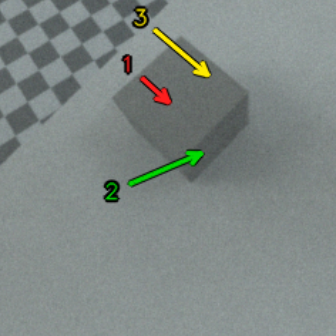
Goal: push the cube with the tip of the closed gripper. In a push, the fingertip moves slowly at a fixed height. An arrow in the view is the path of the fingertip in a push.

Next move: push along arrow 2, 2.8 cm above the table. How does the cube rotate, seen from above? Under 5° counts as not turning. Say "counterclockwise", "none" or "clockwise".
counterclockwise
